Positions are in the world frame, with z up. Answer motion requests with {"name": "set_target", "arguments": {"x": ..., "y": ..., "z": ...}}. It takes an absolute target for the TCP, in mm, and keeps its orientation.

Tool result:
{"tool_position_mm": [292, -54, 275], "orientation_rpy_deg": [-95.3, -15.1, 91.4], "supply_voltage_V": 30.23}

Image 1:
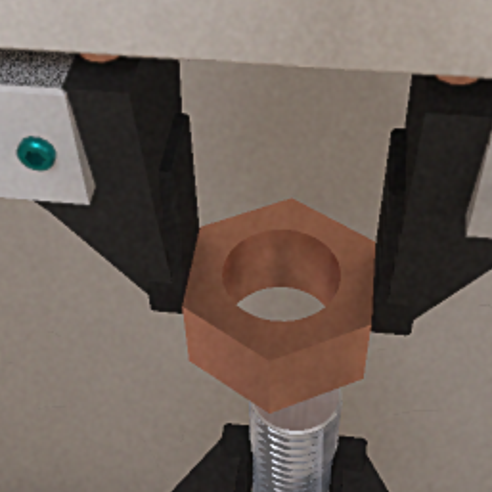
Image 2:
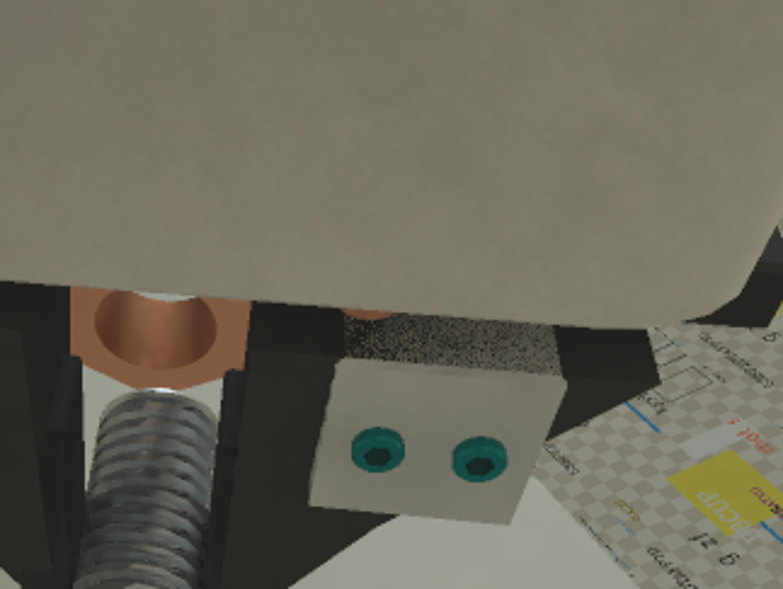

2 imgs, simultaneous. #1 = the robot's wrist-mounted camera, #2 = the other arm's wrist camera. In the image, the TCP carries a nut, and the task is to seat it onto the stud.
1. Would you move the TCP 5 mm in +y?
{"name": "set_target", "arguments": {"x": 292, "y": -49, "z": 275}}
